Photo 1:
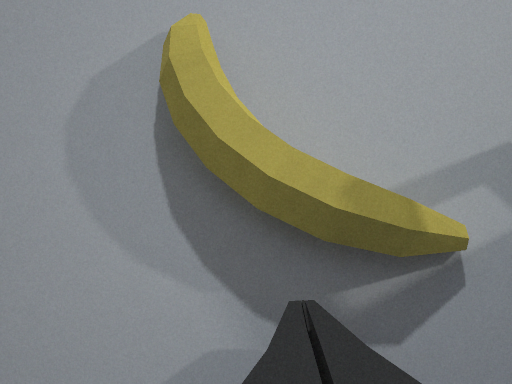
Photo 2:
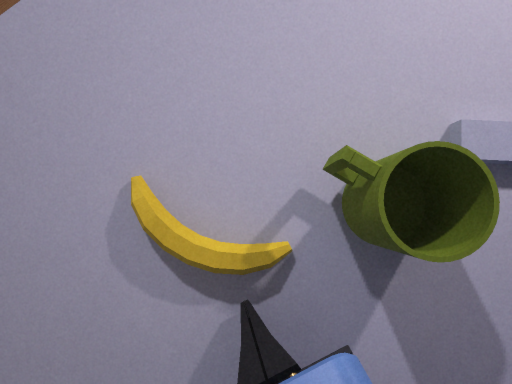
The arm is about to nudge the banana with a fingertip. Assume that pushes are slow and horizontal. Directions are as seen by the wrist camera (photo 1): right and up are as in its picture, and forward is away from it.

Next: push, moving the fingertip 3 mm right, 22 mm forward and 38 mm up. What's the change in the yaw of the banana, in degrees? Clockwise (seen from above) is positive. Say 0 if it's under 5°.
-12
